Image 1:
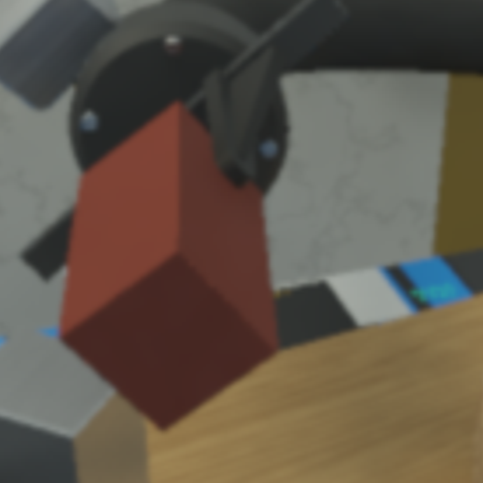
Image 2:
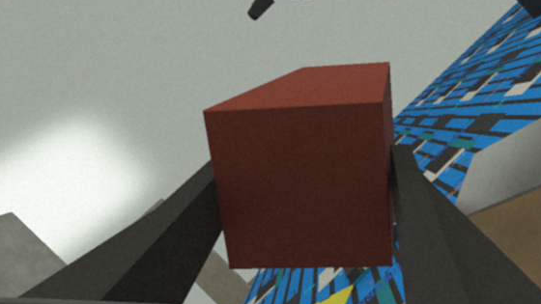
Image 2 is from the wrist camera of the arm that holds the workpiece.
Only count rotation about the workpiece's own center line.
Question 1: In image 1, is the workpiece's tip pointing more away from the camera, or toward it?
toward
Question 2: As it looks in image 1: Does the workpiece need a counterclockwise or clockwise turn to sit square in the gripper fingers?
counterclockwise
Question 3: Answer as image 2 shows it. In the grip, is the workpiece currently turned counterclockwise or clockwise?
counterclockwise
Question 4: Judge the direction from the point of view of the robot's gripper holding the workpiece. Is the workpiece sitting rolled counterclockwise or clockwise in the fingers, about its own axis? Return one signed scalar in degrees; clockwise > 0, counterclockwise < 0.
-3
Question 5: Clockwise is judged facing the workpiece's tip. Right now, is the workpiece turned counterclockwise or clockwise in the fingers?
clockwise
